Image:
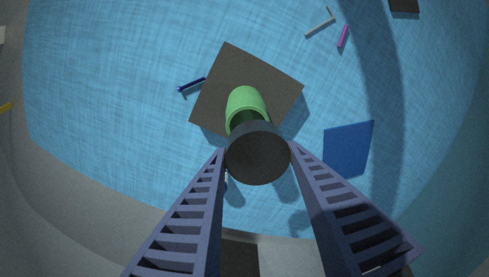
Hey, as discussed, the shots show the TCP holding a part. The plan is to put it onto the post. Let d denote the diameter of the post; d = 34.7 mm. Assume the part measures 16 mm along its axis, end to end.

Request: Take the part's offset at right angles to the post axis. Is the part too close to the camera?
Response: No.
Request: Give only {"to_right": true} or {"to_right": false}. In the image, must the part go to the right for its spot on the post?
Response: {"to_right": false}
